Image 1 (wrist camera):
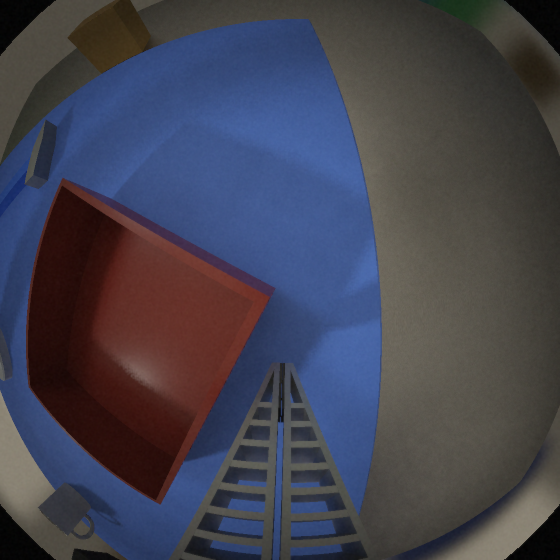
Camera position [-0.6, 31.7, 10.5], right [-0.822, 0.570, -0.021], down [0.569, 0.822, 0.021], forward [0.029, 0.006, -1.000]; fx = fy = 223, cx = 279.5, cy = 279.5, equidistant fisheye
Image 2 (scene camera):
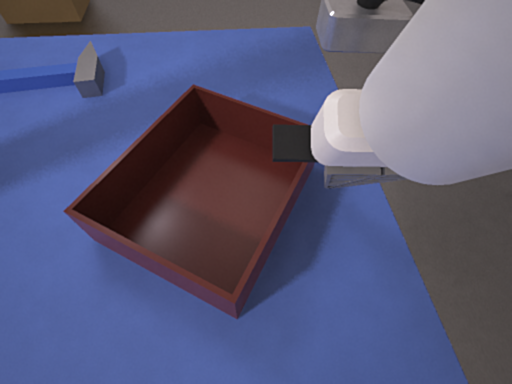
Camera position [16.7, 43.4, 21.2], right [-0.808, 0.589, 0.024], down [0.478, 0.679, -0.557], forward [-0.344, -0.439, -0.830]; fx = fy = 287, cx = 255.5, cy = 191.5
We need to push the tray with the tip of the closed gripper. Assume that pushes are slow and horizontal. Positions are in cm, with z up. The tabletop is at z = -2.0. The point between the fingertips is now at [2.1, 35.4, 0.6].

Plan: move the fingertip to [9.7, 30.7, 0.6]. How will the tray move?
It slides along with almost no turn.

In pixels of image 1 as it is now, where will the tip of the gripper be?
[127, 363]

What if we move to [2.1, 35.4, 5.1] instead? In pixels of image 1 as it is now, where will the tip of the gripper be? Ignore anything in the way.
[282, 432]

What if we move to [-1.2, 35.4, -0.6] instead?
[335, 327]
